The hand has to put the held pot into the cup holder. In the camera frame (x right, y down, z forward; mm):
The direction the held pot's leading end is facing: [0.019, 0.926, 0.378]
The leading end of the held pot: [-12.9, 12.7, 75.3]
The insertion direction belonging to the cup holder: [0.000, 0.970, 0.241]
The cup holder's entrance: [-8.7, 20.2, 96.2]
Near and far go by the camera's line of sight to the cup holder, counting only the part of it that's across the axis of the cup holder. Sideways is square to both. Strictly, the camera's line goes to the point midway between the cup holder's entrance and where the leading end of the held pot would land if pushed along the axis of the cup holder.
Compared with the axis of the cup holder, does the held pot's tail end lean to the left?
Yes

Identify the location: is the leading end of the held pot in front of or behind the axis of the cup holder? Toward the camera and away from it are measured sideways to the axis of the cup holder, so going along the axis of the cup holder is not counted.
In front

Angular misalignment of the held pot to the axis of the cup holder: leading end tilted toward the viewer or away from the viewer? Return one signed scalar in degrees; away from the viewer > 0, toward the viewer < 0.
8.0

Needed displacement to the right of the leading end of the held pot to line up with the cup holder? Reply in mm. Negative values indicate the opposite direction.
6.7
